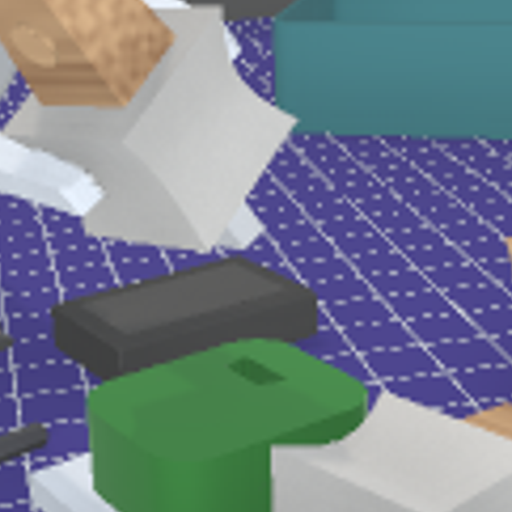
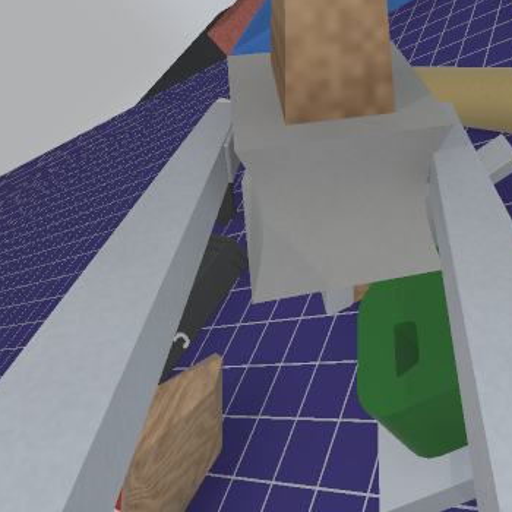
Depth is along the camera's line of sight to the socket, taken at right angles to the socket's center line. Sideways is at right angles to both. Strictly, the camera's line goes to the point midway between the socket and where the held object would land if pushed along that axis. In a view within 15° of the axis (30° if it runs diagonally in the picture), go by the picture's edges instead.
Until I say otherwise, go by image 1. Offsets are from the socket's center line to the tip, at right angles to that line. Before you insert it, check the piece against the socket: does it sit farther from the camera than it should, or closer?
Farther
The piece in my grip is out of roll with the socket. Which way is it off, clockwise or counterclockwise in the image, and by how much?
Counterclockwise, by 13.7°.
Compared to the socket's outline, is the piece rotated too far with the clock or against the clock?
against
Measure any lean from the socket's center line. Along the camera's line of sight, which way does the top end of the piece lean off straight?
Toward the camera
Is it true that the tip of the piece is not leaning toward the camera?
Yes
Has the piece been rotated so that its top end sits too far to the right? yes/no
no
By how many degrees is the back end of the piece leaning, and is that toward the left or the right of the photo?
27.3°, toward the left.
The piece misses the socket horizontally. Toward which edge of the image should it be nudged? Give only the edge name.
right
